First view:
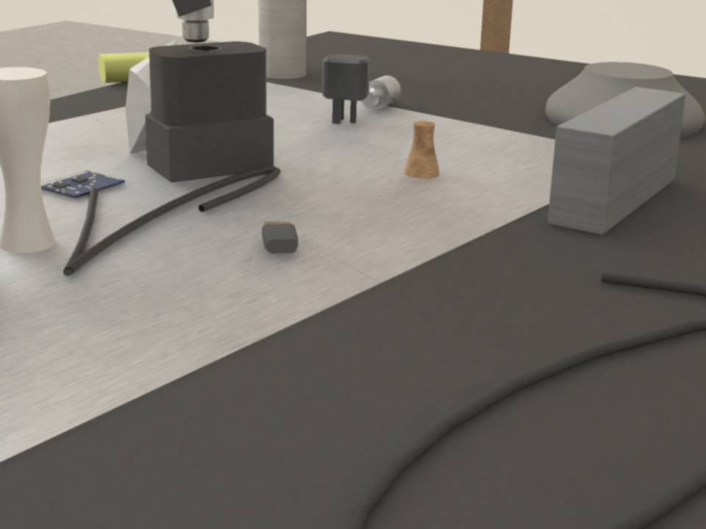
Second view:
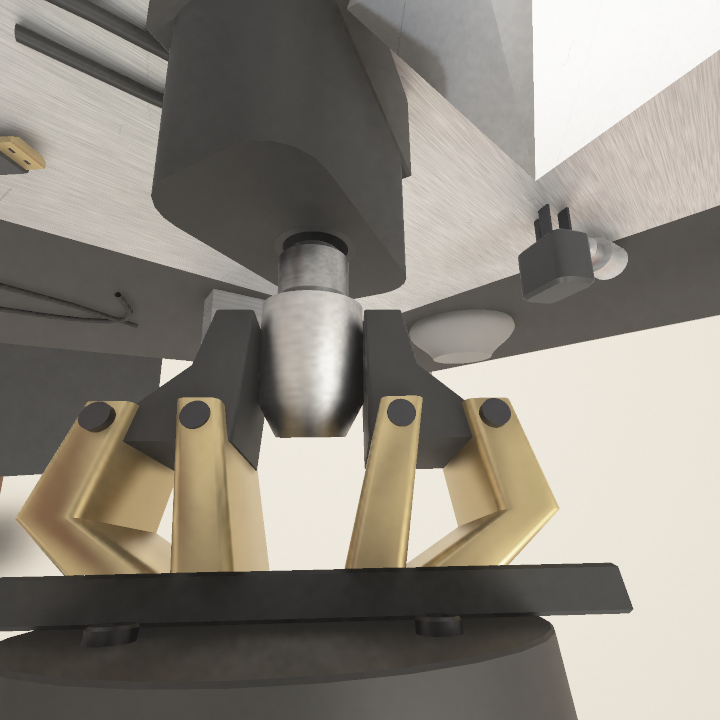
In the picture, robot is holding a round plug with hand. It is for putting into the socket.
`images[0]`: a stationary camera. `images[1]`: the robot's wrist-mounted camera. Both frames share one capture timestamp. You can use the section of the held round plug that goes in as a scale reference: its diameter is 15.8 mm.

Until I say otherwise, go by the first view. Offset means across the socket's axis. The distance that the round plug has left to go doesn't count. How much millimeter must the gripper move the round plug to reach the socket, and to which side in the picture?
5.5 mm to the right
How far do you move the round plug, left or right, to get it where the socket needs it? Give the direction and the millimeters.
5.5 mm right
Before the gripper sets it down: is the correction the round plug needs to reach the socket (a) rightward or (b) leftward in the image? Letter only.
a
